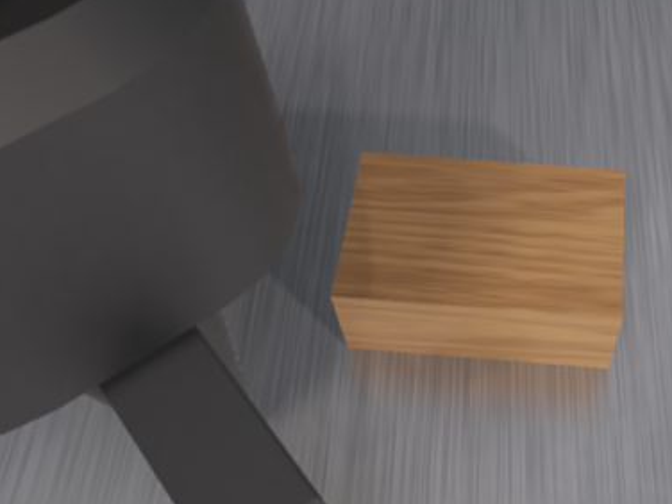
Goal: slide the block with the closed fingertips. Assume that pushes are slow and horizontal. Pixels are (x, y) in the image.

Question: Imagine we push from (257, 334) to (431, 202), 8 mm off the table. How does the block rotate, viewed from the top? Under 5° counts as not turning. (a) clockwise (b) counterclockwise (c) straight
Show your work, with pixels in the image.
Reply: In the image, it goes mostly right.
The center of mass is at (485, 259). Projected to the push's height, it's at (485, 269).
The push's line passes above the center of mass.
Pushing right, above the center of mass, turns it clockwise.
Answer: a
